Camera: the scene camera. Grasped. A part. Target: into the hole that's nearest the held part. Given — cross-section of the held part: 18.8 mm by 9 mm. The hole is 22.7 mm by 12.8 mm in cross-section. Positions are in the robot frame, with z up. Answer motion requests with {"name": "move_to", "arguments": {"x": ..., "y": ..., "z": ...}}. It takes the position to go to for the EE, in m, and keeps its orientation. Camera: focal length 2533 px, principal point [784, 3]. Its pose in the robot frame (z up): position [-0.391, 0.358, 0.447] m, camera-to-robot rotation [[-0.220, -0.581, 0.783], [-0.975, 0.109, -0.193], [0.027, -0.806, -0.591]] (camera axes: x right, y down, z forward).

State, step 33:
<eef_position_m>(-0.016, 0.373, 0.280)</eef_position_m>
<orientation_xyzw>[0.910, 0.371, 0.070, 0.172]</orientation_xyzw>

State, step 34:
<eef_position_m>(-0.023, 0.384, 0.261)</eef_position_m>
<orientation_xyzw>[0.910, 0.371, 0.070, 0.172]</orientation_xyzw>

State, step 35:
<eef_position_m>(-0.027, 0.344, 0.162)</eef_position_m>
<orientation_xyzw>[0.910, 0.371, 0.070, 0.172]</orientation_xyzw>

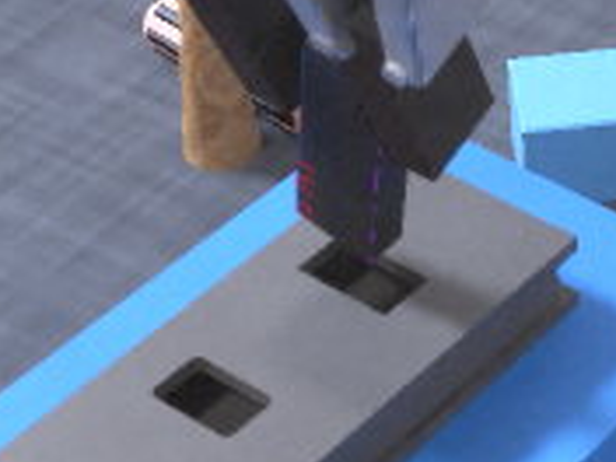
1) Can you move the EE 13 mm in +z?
{"name": "move_to", "arguments": {"x": -0.027, "y": 0.344, "z": 0.175}}
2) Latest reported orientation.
[0.910, 0.371, 0.070, 0.172]
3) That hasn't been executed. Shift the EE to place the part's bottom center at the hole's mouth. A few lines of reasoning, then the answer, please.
Now at (-0.027, 0.344, 0.162)
Move by (-0.003, -0.002, -0.010)
x: -0.027 - 0.003 = -0.030
y: 0.344 - 0.002 = 0.342
z: 0.162 - 0.010 = 0.152
Answer: {"name": "move_to", "arguments": {"x": -0.030, "y": 0.342, "z": 0.152}}
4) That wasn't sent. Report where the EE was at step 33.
(-0.016, 0.373, 0.280)
